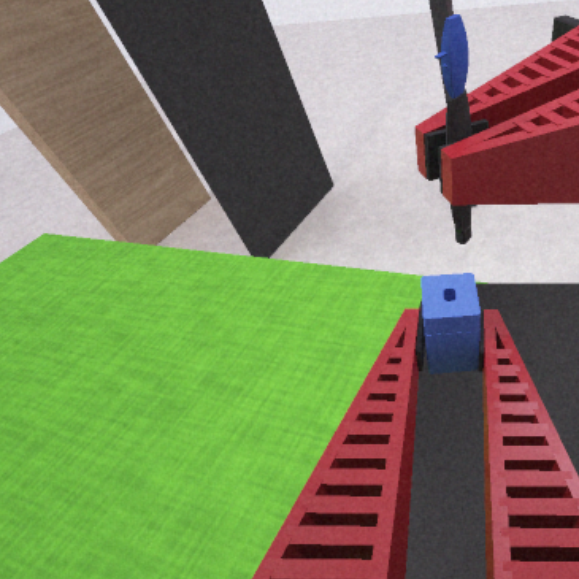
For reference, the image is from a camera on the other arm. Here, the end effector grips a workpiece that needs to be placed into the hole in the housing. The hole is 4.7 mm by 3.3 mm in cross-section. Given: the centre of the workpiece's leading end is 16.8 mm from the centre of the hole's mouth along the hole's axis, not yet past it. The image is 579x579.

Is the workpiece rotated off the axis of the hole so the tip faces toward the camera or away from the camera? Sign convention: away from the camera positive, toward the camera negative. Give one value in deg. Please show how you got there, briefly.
Tip at (463, 239)
30 mm back along its center line: (458, 122)
If it were straight, that would be at (463, 120)
The difference has a component of 2.2 px toward the camera
At about 2.13 px/mm, that's 2.2 / 2.13 = 1.0 mm
Its tail end leans asin(1.0 / 30) = 2° that way, so its tip points away from the camera
Final answer: 2
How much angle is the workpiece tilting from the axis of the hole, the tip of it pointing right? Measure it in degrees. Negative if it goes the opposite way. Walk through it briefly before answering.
Tip at (463, 239)
30 mm back along its center line: (458, 122)
If it were straight, that would be at (463, 120)
The difference has a component of 5.2 px left
At about 5.01 px/mm, that's 5.2 / 5.01 = 1.0 mm
Its tail end leans asin(1.0 / 30) = 2° that way, so its tip points right
Final answer: 2
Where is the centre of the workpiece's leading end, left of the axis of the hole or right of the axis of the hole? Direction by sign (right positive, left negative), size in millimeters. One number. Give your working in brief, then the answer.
Tip at (463, 239), hole at (449, 294)
Gap along the axis ≈ 16.8 mm
Pushed straight in, it lands at (463, 288)
Its miss has a component of 14.4 px right
Scale that way ≈ 3.71 px/mm
Offset = 14.4 / 3.71 = 3.9 mm
Final answer: 3.9
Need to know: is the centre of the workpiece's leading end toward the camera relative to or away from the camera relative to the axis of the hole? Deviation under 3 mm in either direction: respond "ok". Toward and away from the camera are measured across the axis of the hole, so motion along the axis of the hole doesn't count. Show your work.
Tip at (463, 239), hole at (449, 294)
Gap along the axis ≈ 16.8 mm
Pushed straight in, it lands at (463, 288)
Its miss has a component of 6.1 px away from the camera
Scale that way ≈ 2.6 px/mm
Offset = 6.1 / 2.6 = 2.3 mm
Final answer: ok
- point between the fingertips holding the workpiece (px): (433, 165)
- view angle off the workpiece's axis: 50 degrees
